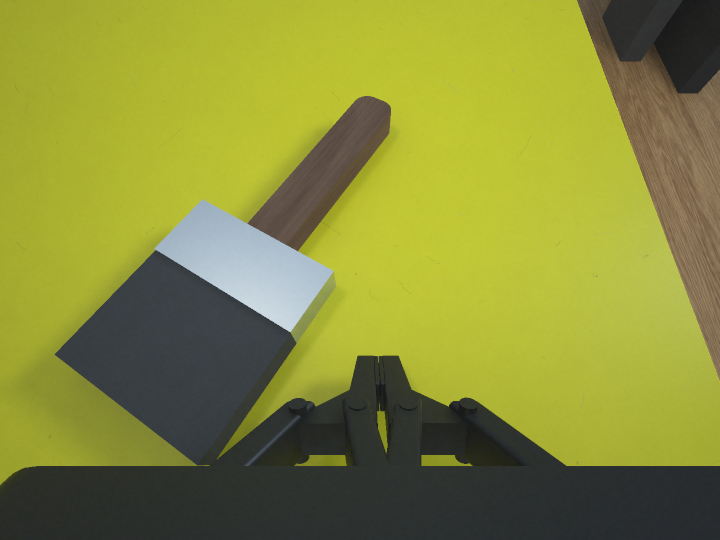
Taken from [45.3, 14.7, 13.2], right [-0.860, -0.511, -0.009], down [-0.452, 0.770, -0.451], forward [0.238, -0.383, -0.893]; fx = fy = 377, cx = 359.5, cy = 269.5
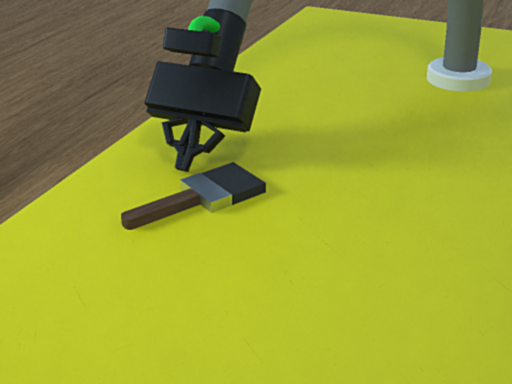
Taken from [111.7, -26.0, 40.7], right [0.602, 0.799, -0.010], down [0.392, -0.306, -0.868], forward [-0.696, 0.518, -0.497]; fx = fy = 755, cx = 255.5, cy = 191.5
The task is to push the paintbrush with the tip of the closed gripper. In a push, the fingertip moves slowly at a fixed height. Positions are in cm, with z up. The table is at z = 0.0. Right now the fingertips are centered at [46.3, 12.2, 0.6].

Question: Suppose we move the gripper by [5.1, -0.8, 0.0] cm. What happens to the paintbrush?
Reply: It slides along with almost no turn.

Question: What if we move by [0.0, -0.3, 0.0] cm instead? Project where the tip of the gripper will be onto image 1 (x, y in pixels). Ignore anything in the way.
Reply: [382, 359]

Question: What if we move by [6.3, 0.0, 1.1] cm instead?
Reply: [217, 265]

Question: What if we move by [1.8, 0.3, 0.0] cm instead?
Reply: [326, 348]

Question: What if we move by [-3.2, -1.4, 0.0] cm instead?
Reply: [485, 380]
